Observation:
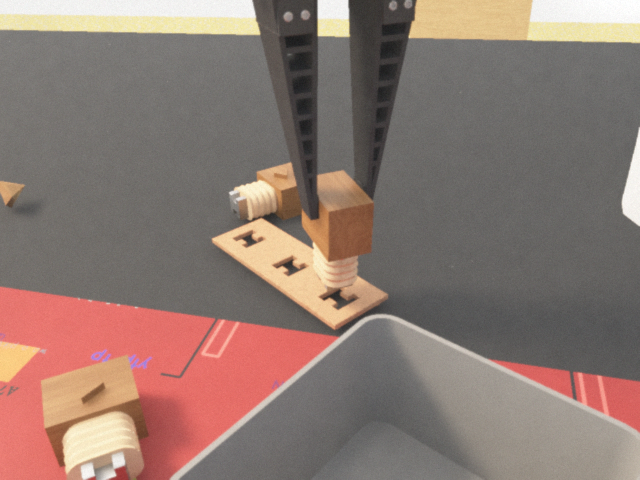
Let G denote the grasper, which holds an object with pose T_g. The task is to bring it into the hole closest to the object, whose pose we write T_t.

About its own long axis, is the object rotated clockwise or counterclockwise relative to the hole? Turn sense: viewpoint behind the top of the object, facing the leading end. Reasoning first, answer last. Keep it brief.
Across its leading end, its midline runs from (322, 283) to (346, 278)
Matched to the hole, that would run from (324, 286) to (344, 275)
So it's rolled about 19° clockwise
=> clockwise

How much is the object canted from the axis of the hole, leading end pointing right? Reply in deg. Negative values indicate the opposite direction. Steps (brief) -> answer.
Leading end at (334, 280)
50 mm back along its center line: (336, 212)
If it were straight, that would be at (333, 211)
The difference has a component of 2.5 px right
At about 1.71 px/mm, that's 2.5 / 1.71 = 1.5 mm
Its top leans asin(1.5 / 50) = 2° that way, so its leading end points left
=> -2

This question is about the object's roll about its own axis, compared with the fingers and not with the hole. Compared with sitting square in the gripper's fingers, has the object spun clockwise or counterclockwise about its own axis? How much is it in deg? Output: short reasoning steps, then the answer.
Across its leading end, its midline runs from (322, 283) to (346, 278)
Square in the fingers, that would run from (322, 283) to (346, 278)
So it's rolled about 0°
=> 0 degrees

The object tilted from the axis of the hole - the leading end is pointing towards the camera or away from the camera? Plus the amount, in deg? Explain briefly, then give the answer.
If it were straight, the object would be seen about 55° from end-on
It's seen about 53° from end-on
Its top leans 55 - 53 = 2° towards the camera, so its leading end points away from the camera
=> 2 degrees away

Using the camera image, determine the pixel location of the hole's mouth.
(339, 297)

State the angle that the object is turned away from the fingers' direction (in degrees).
3

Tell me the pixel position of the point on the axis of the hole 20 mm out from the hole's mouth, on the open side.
(338, 271)

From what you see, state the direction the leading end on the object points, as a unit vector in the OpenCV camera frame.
[0.00, 0.84, 0.55]

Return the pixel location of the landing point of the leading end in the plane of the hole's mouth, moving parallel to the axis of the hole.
(335, 295)

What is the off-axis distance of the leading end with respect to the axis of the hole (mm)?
2.9
